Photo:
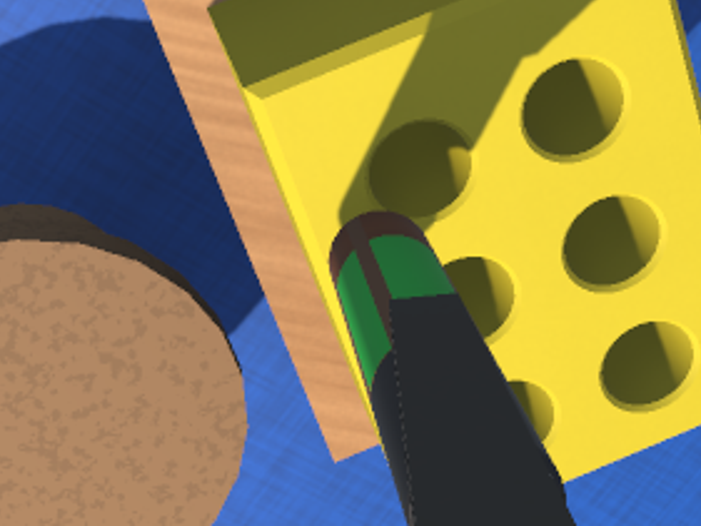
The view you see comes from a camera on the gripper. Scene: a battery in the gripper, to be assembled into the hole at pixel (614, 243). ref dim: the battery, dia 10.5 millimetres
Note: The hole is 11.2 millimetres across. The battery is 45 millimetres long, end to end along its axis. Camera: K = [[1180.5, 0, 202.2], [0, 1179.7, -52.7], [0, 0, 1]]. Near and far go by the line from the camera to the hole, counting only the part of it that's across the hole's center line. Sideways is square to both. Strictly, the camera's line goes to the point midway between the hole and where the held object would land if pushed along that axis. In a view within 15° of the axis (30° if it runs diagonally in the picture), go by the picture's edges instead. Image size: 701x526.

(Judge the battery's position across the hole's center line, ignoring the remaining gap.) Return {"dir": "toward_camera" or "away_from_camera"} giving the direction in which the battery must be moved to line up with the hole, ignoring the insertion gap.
{"dir": "away_from_camera"}
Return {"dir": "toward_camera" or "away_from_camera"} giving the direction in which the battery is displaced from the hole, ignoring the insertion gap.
{"dir": "toward_camera"}
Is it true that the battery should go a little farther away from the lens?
Yes
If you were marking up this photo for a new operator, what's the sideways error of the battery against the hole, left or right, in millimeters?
Left, 20.9 mm
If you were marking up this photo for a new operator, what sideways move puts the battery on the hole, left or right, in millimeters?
Right, 20.9 mm
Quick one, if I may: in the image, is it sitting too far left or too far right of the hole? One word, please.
left
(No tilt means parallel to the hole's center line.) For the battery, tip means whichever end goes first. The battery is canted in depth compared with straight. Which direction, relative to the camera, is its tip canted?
Away from the camera
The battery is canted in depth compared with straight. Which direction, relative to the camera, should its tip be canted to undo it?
Toward the camera
